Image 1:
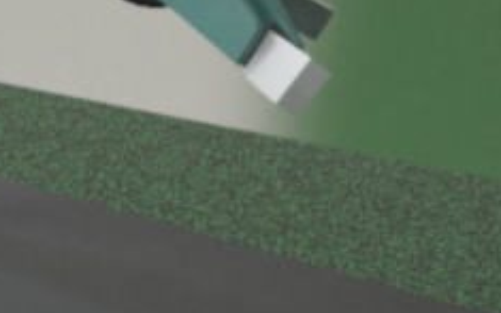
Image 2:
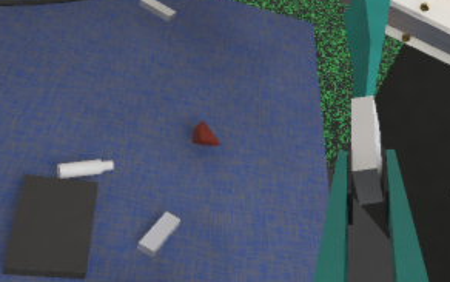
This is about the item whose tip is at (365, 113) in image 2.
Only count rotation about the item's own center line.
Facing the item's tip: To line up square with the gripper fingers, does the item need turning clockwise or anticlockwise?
anticlockwise
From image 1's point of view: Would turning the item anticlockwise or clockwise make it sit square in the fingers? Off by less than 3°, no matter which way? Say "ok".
anticlockwise
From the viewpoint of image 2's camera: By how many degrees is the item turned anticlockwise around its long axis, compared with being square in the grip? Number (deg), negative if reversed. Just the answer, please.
8
